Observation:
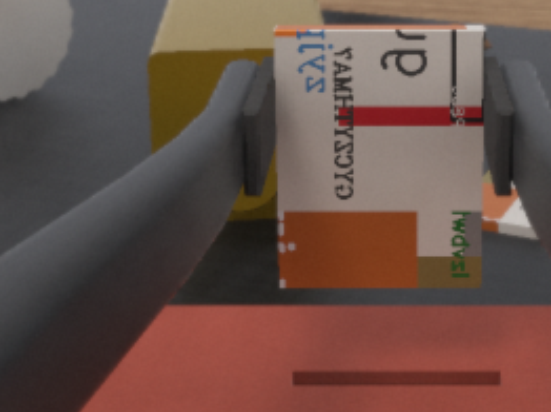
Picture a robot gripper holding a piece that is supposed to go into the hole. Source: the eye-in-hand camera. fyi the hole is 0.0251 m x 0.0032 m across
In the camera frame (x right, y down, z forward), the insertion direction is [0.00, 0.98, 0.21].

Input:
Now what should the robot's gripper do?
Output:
Move the piece 0.002 m right and 0.002 m closer to the camera. Then guide it straight in.
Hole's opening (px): (396, 378)
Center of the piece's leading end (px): (380, 285)
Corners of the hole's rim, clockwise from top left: (293, 370), (499, 370), (502, 385), (290, 385)
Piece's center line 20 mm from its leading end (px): (380, 126)
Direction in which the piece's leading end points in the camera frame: [0.00, 0.98, 0.21]
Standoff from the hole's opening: 0.011 m
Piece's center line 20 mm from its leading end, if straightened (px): (380, 126)
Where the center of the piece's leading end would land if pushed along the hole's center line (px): (380, 367)
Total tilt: 0°
